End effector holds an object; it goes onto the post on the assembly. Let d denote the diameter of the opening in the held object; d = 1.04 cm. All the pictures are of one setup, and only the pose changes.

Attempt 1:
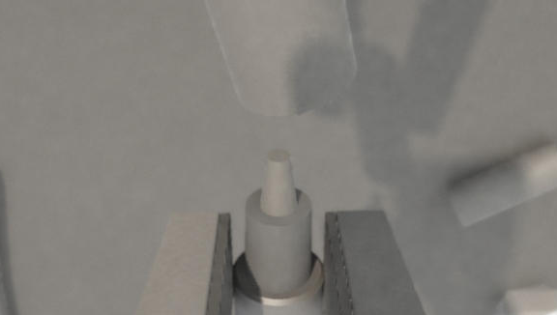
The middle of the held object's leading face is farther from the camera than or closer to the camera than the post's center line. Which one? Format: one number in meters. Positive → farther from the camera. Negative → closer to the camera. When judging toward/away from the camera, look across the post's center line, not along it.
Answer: -0.0013

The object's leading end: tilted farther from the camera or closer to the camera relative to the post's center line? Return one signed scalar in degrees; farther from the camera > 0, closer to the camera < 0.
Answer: 6.3
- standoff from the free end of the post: 0.0109 m

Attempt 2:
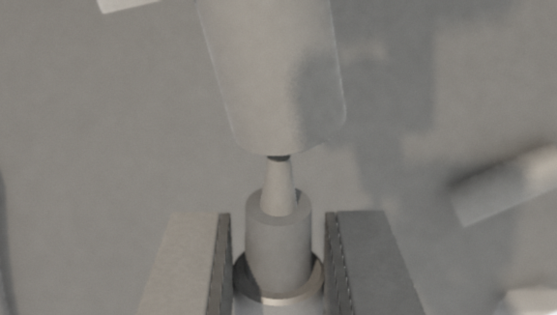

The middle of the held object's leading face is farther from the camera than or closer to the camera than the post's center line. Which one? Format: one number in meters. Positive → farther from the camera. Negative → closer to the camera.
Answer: -0.0007
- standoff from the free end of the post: 0.0049 m

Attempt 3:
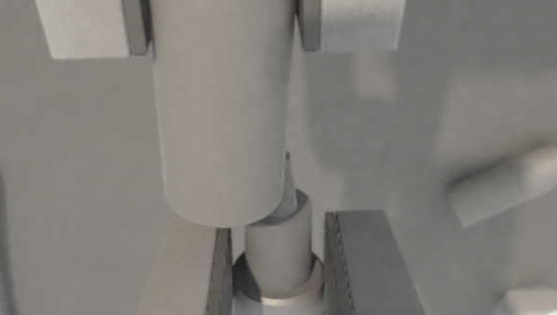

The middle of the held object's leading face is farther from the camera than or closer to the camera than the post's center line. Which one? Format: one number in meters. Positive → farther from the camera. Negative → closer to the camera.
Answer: -0.0075

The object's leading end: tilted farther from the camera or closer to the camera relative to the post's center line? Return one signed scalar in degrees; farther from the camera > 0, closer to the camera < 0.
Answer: 1.9
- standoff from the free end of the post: 0.0005 m

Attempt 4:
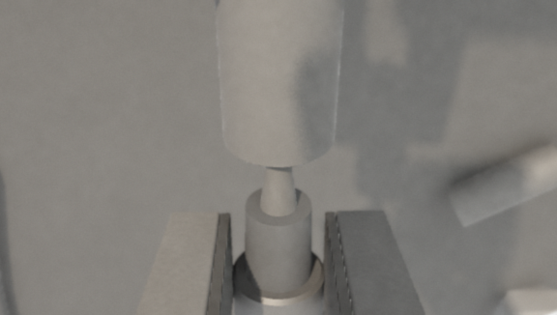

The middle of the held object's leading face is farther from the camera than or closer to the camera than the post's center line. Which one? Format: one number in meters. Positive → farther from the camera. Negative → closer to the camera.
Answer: 0.0000

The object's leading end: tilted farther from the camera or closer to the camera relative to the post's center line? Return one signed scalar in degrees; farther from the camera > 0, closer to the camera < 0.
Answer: 0.0
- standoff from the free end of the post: 0.0026 m

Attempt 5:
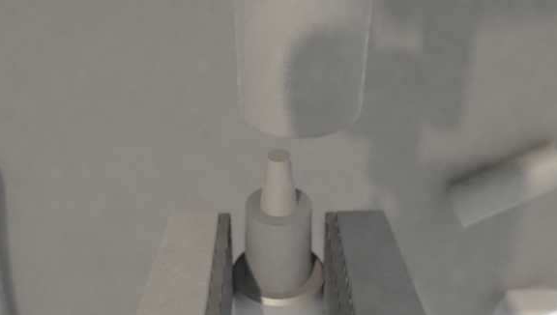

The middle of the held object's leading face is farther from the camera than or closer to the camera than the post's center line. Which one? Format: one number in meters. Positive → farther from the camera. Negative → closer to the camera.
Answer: -0.0032

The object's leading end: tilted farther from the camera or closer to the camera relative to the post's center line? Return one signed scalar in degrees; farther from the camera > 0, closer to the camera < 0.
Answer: 0.0
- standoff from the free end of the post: 0.0086 m

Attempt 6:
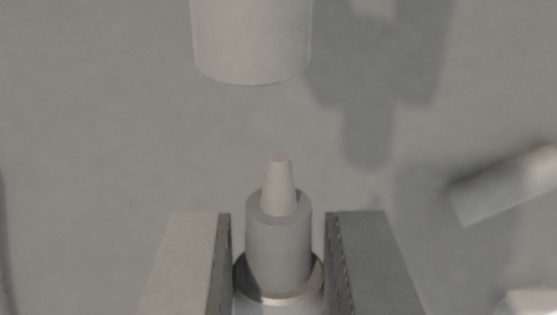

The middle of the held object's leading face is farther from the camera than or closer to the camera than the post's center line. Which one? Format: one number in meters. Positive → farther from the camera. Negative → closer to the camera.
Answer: 0.0040

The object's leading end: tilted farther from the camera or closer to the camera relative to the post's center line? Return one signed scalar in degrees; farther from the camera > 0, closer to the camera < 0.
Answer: 1.8
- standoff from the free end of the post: 0.0109 m

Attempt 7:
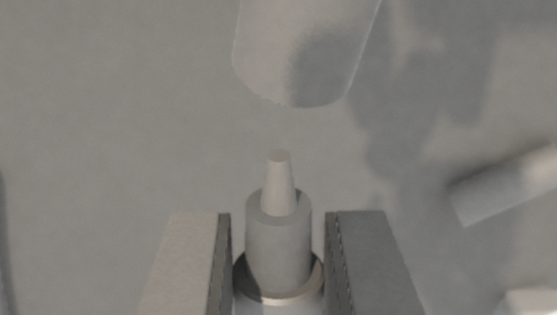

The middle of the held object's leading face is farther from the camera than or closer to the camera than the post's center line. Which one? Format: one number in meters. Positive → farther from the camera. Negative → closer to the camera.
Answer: -0.0010

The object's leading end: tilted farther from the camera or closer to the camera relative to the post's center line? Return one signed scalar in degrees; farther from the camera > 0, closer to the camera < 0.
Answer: 11.3
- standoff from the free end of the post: 0.0122 m

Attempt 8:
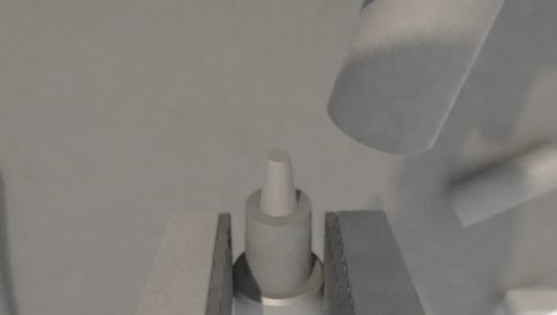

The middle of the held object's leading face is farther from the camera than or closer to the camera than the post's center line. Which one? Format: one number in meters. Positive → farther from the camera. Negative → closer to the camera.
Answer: 0.0016

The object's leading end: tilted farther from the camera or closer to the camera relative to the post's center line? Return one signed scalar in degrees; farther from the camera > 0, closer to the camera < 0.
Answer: -3.0
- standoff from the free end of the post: 0.0042 m
